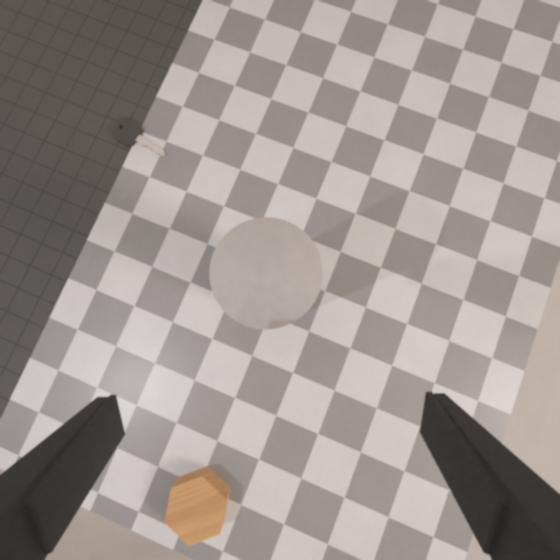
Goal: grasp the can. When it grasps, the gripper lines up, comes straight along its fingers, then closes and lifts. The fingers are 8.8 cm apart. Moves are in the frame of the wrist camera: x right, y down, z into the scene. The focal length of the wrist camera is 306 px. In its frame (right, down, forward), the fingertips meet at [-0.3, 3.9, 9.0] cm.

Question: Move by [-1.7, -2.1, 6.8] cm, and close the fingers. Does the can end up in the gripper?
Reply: No
